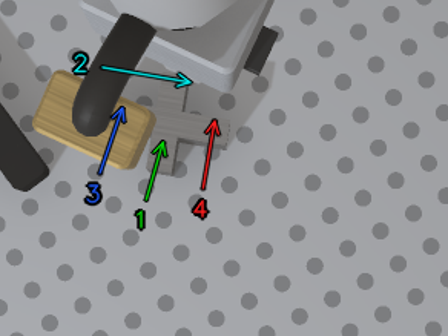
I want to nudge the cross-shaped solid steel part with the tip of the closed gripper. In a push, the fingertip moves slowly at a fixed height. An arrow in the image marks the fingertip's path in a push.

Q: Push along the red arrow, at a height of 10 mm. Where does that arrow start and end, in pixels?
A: From (203, 188) to (214, 121)

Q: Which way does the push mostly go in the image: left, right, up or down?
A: up

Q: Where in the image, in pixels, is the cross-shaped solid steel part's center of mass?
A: (168, 125)

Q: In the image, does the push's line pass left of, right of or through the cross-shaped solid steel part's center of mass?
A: Right of it

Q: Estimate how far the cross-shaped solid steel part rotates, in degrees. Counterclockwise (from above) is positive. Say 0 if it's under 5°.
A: 33
